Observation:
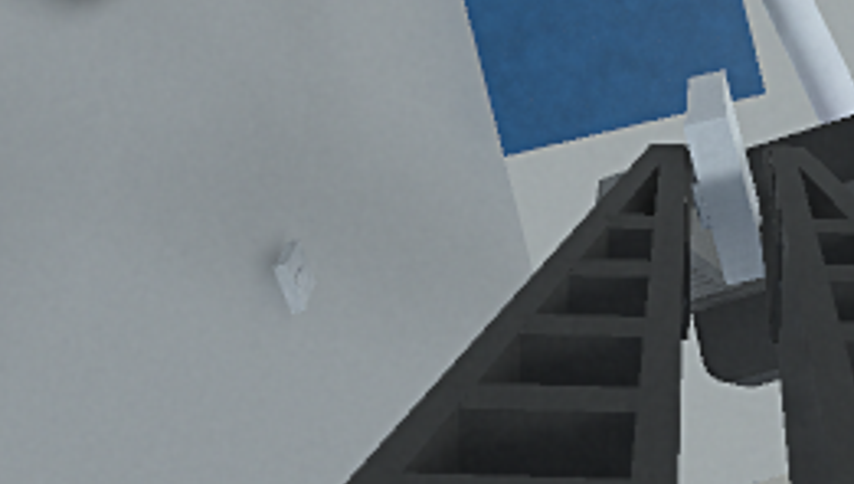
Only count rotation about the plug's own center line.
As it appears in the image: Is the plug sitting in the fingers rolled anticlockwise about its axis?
yes
